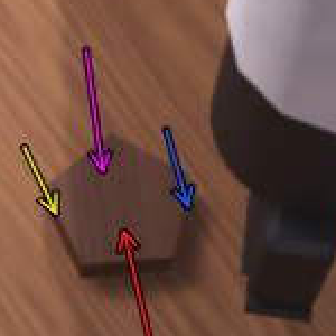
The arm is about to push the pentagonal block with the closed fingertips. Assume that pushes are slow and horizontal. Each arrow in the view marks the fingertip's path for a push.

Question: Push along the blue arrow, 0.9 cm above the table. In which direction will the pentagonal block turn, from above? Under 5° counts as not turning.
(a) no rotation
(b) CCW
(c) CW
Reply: c
